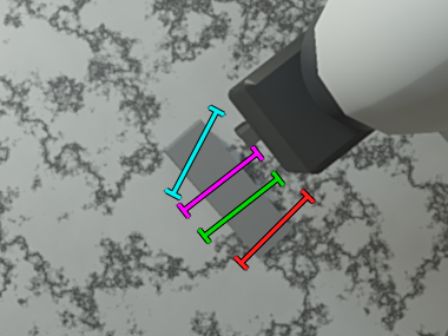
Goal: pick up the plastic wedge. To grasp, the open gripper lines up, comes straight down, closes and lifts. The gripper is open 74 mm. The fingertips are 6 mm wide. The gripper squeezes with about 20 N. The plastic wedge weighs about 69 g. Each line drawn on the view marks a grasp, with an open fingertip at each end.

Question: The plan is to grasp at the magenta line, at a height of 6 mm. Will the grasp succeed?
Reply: Yes
